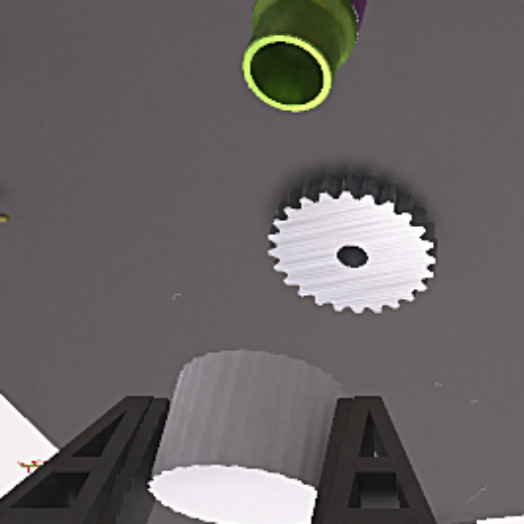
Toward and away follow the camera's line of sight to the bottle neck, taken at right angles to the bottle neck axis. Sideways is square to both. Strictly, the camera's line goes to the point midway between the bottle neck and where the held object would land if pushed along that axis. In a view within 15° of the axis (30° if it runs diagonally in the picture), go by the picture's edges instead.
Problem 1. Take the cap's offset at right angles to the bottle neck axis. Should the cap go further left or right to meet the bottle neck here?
left
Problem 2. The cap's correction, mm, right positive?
-11.4 mm
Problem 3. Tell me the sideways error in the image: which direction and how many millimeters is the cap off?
Right, 11.4 mm
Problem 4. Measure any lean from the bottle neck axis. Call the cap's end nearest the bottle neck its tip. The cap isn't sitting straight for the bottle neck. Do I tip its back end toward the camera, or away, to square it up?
Toward
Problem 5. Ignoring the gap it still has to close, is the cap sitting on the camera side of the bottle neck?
No
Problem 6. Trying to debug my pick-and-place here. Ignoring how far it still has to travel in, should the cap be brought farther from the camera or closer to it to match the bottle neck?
Closer
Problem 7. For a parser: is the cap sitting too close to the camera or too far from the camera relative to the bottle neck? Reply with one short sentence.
It is too far from the camera.
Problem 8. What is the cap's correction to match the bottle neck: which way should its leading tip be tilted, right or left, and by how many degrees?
Right, 3.3 degrees
